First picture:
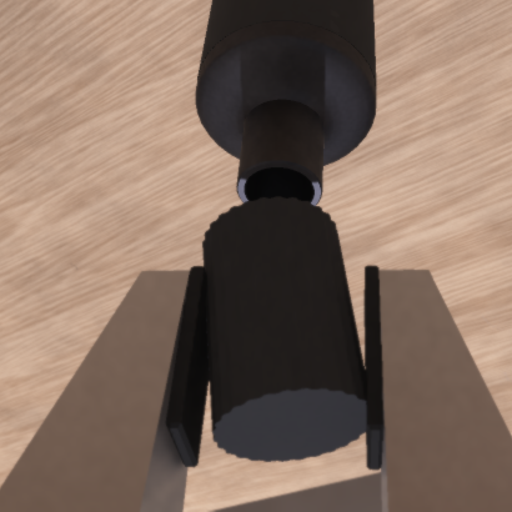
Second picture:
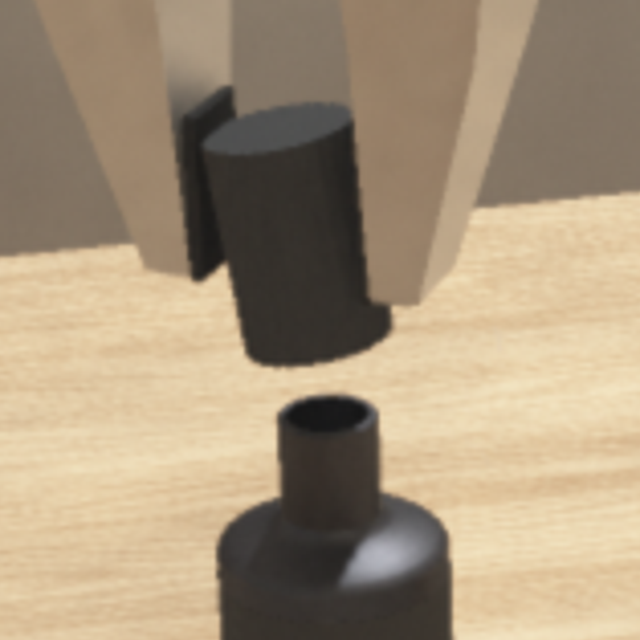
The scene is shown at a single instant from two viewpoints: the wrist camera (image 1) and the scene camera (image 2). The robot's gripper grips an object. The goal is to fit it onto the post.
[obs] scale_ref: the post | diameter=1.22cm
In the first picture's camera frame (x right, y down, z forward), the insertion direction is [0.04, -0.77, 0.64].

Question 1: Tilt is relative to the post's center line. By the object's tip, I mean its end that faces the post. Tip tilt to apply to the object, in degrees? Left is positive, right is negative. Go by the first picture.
-9°
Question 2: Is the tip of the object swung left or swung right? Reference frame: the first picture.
It's swung left.
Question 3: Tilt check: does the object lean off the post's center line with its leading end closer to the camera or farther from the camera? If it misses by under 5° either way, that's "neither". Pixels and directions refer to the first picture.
neither
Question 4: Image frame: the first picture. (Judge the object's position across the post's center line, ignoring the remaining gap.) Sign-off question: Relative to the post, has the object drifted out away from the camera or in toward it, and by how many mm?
In toward the camera, 2.1 mm
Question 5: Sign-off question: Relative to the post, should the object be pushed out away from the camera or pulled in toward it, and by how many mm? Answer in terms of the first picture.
Out away from the camera, 2.1 mm
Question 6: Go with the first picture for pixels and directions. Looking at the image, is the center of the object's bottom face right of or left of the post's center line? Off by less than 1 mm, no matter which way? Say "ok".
ok
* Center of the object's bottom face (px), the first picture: x=270, y=241
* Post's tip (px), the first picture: x=279, y=191
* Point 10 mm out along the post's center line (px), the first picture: x=275, y=248
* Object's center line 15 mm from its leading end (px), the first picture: x=283, y=341
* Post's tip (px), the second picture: x=327, y=414
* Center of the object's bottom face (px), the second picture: x=319, y=338
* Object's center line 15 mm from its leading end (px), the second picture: x=295, y=217
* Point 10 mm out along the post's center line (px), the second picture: x=324, y=336
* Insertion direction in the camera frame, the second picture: [0.07, 0.90, 0.44]
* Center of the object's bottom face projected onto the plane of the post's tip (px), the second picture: x=323, y=421
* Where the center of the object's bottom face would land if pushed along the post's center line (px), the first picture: x=275, y=181
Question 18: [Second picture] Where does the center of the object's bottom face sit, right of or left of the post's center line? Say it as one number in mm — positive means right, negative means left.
-0.6
